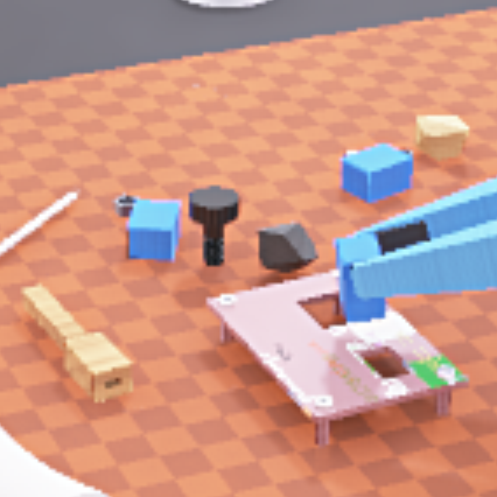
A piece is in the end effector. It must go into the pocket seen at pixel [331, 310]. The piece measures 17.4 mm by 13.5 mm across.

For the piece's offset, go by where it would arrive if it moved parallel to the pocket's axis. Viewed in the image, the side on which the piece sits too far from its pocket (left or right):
Right
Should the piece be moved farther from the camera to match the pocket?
Yes
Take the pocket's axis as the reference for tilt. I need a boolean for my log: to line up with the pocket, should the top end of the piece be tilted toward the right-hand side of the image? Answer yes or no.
yes
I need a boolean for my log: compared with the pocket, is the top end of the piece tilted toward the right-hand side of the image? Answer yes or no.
no
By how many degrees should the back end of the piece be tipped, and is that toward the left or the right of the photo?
6°, toward the right.
